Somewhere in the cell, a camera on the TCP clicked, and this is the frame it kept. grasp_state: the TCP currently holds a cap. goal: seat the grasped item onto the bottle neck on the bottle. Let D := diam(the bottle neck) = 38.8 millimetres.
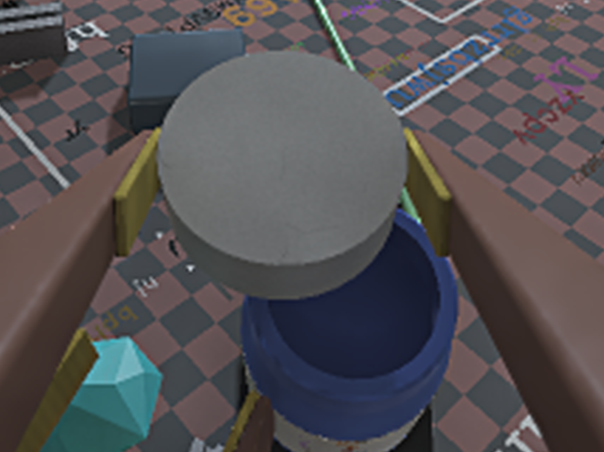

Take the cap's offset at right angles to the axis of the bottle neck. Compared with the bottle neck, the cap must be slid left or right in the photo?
Right

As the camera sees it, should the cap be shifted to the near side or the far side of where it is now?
the near side
